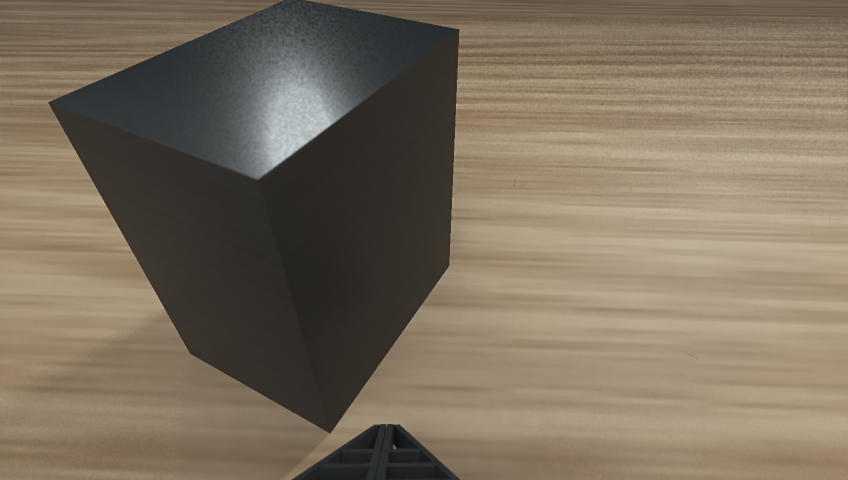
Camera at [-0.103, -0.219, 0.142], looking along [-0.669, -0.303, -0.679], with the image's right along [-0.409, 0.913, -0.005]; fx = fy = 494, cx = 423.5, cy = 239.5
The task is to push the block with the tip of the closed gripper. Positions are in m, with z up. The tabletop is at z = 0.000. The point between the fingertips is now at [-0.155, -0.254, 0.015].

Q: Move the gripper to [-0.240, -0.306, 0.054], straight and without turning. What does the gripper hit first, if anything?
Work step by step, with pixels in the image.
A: Path of the gripper's tip: [387, 434] to [361, 116]
Height above the table: 0.015 m to 0.054 m
After 0.028 m, a finger hits the block at [302, 337].
Answer: The block

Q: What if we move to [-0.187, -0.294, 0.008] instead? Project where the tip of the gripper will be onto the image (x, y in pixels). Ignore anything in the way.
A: [328, 313]
